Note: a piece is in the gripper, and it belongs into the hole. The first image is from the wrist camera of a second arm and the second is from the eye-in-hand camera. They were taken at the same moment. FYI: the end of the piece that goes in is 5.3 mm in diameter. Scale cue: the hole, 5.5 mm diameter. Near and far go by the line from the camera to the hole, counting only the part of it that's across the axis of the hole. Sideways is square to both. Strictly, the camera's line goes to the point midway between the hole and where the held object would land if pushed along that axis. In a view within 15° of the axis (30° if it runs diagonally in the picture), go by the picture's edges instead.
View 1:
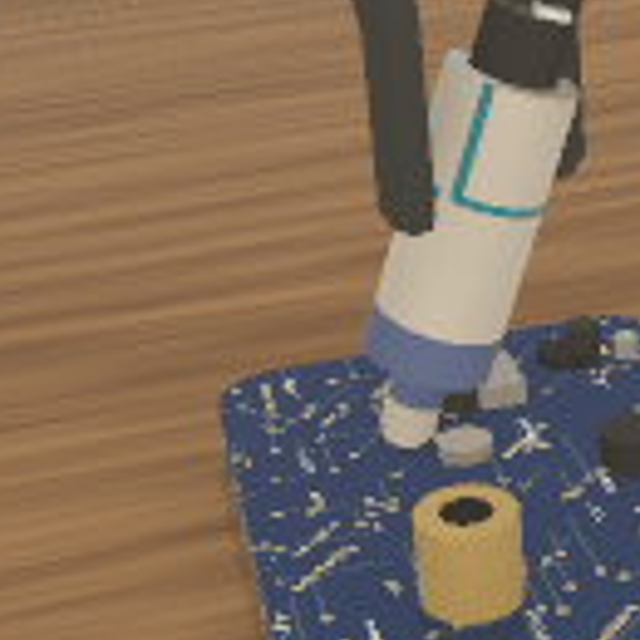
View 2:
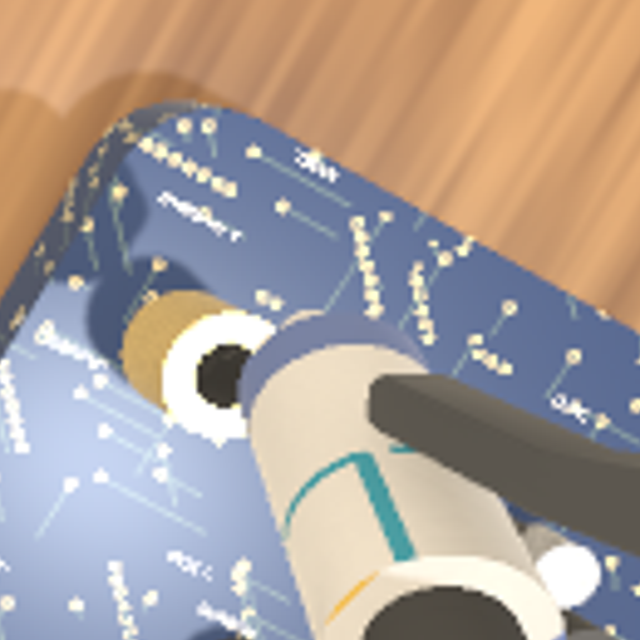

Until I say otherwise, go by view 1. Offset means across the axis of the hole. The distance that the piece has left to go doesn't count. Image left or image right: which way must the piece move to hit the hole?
Image right

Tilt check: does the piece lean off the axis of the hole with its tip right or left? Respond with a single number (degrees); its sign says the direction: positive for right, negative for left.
-20

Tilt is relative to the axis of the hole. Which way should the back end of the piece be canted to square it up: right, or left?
It should be canted left.

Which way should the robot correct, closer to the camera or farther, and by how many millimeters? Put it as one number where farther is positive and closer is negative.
+2.5 mm

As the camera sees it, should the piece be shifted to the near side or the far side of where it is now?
the far side
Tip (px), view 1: x=402, y=437
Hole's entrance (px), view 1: x=465, y=511
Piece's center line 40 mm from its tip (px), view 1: x=522, y=44
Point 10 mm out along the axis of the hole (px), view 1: x=458, y=420
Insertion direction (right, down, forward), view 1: [0.07, 0.94, 0.34]
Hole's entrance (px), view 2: x=227, y=375
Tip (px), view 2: x=307, y=332
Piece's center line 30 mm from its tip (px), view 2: x=408, y=569
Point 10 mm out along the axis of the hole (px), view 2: x=282, y=407
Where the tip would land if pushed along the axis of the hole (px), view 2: x=250, y=305
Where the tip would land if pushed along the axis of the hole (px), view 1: x=411, y=529

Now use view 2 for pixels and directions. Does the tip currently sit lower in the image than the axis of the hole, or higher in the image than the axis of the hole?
Higher

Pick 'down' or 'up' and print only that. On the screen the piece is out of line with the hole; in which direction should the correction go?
down
